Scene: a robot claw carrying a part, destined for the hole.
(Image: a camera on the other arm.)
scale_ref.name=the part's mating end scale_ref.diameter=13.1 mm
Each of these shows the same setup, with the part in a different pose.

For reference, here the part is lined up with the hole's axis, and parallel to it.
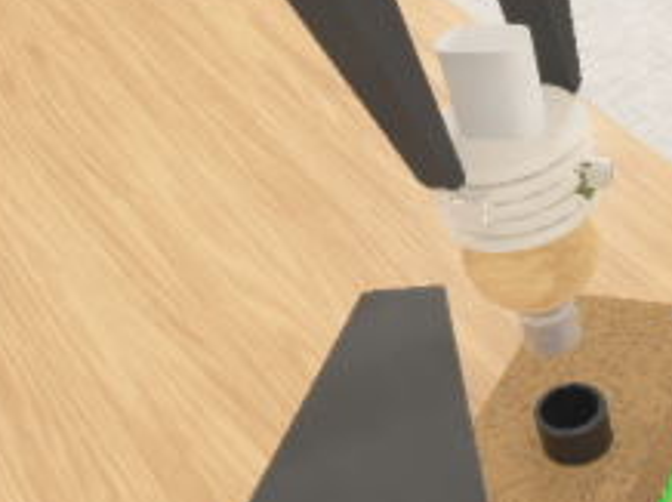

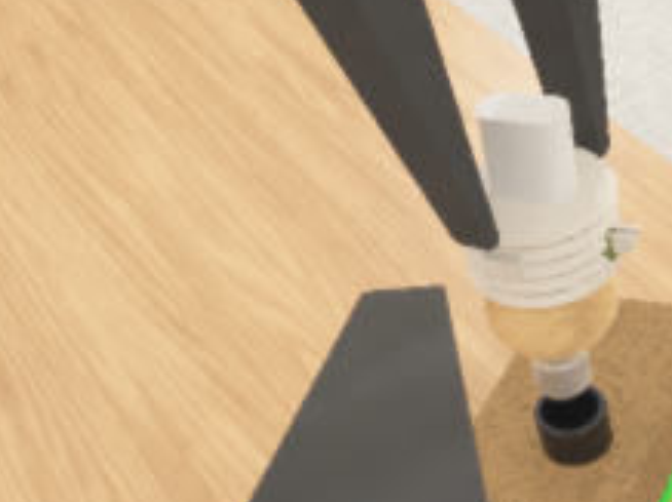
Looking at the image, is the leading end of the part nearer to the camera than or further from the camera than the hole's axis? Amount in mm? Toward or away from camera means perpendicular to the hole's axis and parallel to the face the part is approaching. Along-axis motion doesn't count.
0.5 mm nearer
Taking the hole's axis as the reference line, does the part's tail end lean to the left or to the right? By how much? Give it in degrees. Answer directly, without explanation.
3 degrees right
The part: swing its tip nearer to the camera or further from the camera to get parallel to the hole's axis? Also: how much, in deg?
2 degrees nearer
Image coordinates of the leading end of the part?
[563, 379]
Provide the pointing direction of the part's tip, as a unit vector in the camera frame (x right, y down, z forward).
[0.19, 0.65, 0.74]

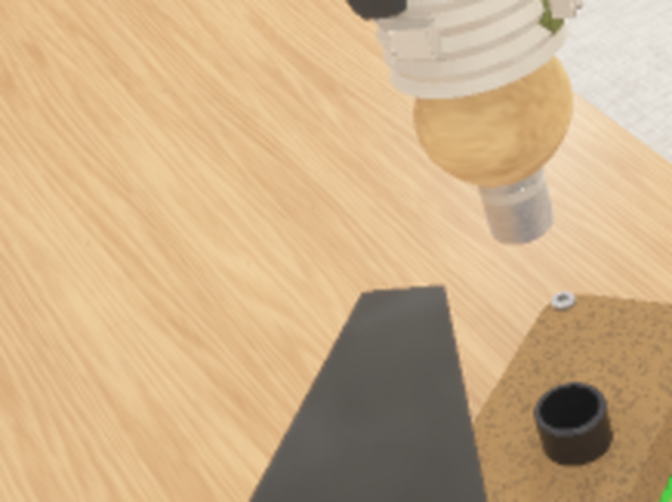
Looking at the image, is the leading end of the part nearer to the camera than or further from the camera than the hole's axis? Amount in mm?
4.9 mm nearer
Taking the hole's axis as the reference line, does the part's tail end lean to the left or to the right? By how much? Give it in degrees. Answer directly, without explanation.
0 degrees
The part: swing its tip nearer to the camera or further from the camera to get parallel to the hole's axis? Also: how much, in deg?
1 degree further
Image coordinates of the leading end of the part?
[522, 226]
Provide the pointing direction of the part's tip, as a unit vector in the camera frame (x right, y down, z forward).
[0.26, 0.67, 0.69]

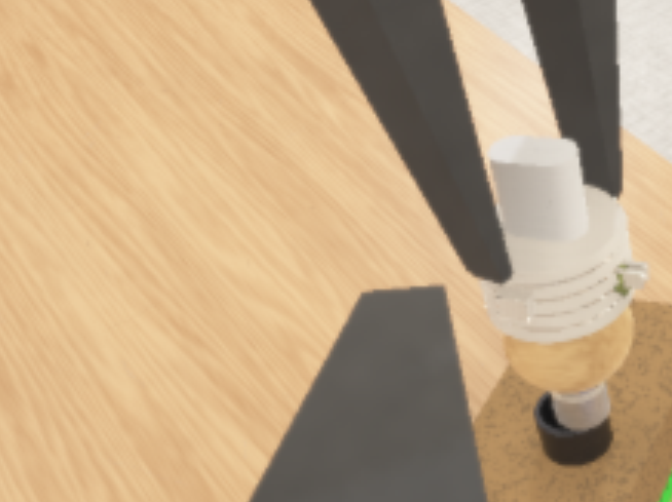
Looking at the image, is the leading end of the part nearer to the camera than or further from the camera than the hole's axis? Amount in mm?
3.2 mm nearer
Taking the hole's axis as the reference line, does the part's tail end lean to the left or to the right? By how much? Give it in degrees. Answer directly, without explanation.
1 degree right
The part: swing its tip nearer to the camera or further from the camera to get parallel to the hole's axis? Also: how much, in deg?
0 degrees
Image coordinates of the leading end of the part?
[582, 411]
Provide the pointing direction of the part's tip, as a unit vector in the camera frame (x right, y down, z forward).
[0.23, 0.66, 0.71]

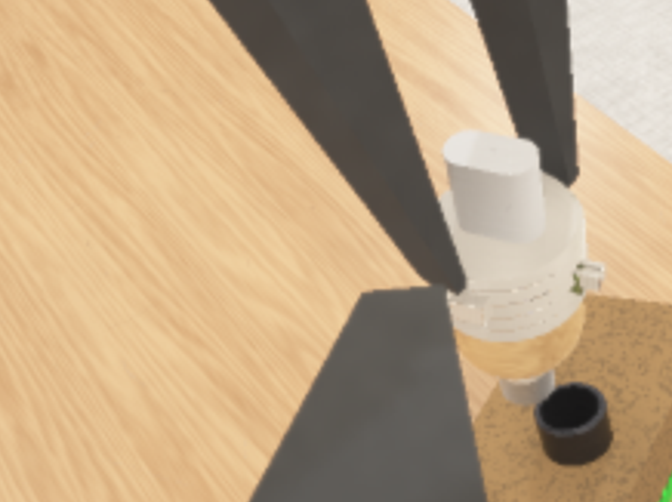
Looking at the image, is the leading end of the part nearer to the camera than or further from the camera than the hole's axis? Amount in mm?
1.5 mm further
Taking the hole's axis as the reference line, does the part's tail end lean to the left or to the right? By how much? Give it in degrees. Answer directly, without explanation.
4 degrees right
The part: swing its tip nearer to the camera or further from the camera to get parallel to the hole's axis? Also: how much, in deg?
11 degrees nearer
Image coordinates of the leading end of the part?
[527, 384]
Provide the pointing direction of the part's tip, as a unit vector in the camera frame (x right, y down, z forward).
[0.16, 0.53, 0.83]

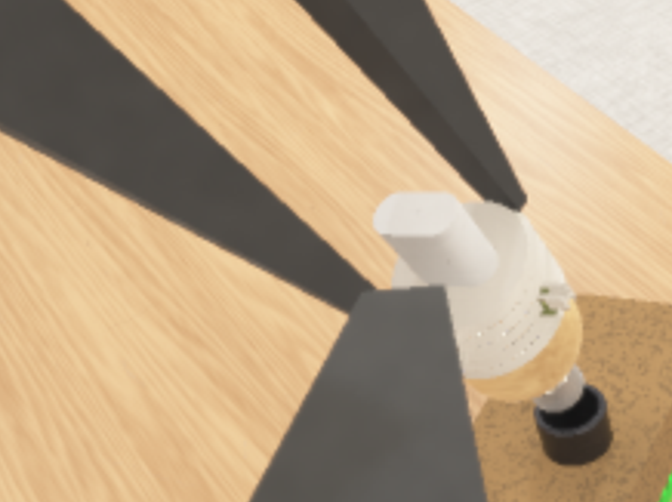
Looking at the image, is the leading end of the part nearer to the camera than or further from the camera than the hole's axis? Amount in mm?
0.8 mm nearer
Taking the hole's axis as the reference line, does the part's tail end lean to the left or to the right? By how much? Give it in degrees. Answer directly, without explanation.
14 degrees left
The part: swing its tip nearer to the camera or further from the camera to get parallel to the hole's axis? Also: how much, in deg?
14 degrees nearer
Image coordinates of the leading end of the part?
[558, 388]
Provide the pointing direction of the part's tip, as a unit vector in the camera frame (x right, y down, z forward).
[0.45, 0.39, 0.80]

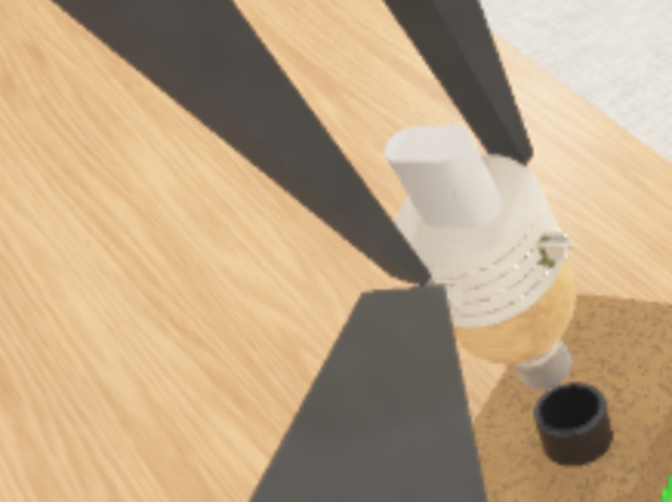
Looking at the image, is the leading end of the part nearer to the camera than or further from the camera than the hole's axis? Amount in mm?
4.2 mm further
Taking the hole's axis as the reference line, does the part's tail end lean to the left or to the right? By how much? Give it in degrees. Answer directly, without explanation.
9 degrees left
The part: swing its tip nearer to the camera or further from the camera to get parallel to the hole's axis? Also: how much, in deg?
7 degrees nearer
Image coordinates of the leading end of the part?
[545, 368]
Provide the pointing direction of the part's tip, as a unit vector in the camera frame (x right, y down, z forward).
[0.38, 0.52, 0.76]

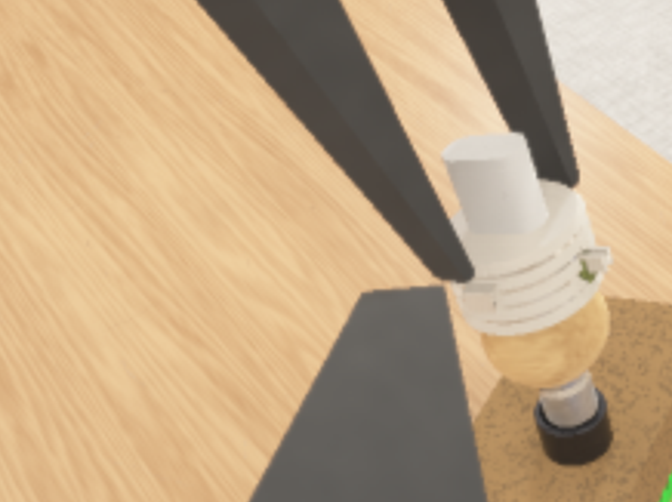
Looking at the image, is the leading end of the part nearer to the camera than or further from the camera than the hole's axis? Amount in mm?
1.5 mm nearer
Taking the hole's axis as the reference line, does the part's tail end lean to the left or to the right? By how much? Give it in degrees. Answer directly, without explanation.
4 degrees left
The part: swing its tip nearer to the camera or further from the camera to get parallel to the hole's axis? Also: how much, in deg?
4 degrees further
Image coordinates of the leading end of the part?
[572, 408]
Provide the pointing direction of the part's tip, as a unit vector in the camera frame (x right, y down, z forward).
[0.33, 0.69, 0.65]
